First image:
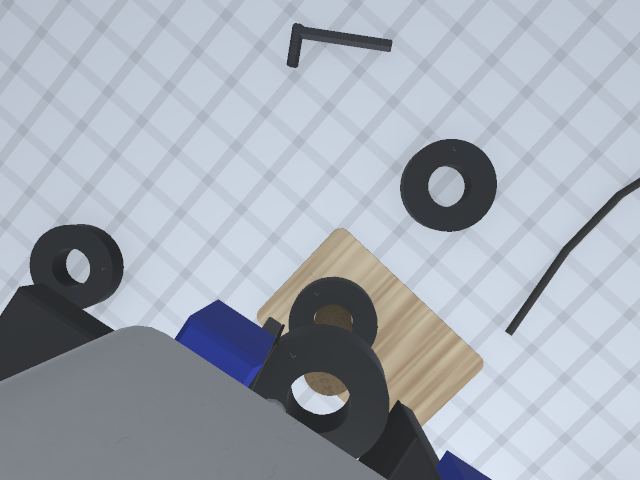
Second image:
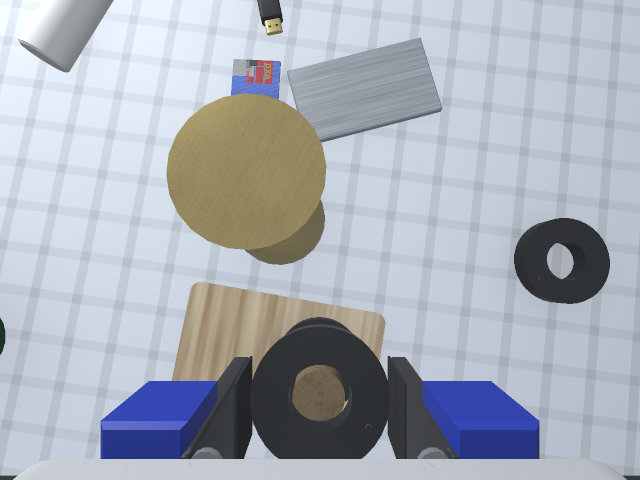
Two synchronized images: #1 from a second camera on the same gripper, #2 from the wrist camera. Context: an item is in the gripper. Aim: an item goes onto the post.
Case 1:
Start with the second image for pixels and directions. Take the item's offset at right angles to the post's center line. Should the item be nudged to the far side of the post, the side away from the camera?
Yes

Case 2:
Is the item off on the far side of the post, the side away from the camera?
No

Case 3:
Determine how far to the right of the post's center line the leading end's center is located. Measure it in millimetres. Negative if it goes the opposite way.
+0.4
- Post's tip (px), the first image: (329, 370)
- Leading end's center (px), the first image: (321, 386)
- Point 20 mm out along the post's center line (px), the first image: (327, 400)
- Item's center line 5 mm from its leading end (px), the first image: (319, 394)
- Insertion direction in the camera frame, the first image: [0.05, -0.08, 1.00]
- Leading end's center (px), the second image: (320, 389)
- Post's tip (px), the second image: (318, 397)
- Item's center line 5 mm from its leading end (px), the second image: (320, 394)
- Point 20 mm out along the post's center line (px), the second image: (318, 419)
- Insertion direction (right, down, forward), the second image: [0.00, 0.10, 1.00]
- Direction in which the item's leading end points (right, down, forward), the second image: [0.00, 0.13, 0.99]
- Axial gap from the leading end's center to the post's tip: 5.3 mm
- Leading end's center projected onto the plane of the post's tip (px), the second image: (320, 385)
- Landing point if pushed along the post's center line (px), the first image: (321, 379)
